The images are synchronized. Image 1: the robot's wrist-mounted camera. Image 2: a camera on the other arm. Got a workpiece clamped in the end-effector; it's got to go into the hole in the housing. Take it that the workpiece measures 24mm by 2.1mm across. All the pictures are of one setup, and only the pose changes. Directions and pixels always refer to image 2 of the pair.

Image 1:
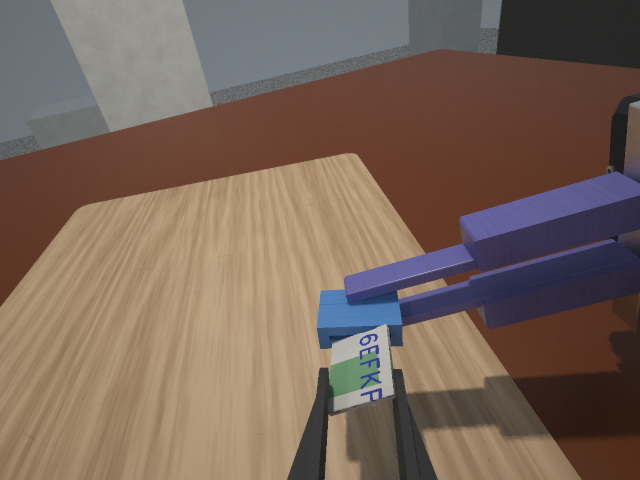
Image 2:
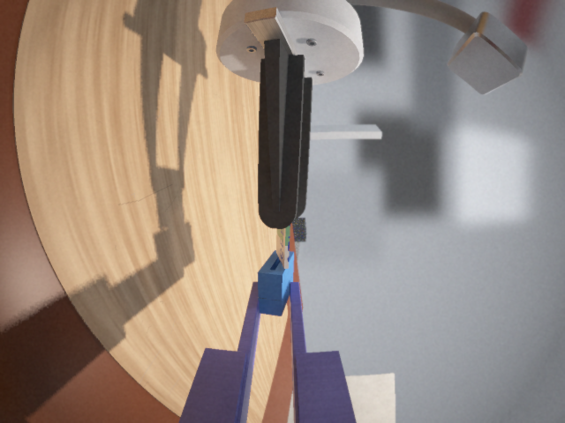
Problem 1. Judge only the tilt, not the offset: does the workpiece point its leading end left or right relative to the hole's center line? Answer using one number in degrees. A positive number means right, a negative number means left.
-1
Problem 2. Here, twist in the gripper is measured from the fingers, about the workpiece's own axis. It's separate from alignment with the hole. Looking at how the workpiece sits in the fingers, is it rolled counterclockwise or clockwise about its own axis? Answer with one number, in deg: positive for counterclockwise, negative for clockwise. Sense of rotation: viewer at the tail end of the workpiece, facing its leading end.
26
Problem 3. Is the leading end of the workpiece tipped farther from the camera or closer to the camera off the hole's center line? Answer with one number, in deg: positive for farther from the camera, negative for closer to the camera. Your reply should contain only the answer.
0
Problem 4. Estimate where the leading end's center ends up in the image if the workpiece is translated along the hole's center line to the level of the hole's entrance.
(281, 261)
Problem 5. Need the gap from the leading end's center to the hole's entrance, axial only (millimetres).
0.8 mm

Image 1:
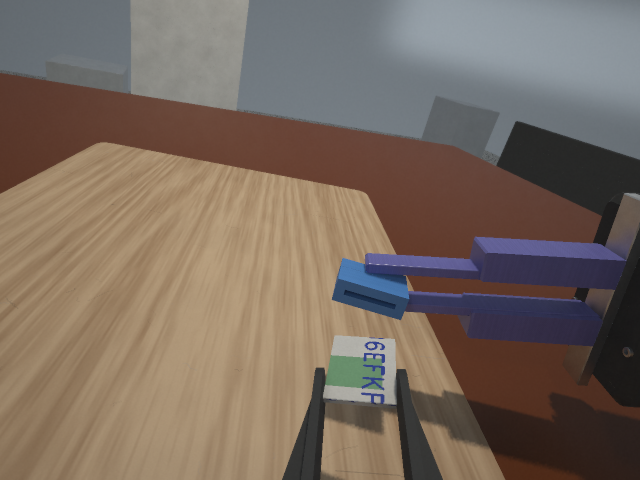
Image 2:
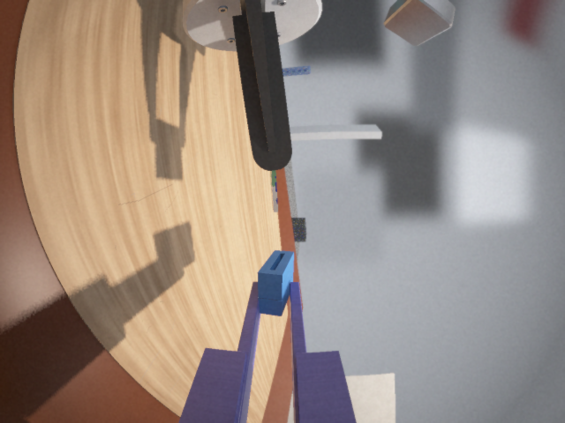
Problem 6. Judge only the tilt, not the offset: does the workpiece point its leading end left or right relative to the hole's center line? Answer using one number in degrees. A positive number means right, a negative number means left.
4
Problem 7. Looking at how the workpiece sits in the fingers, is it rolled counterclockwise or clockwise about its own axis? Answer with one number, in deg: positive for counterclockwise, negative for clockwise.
0
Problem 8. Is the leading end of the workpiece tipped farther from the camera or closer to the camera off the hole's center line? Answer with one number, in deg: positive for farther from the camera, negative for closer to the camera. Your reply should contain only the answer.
-1
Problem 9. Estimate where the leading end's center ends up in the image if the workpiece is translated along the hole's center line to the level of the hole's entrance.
(274, 259)
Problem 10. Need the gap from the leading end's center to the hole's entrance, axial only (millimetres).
27.8 mm
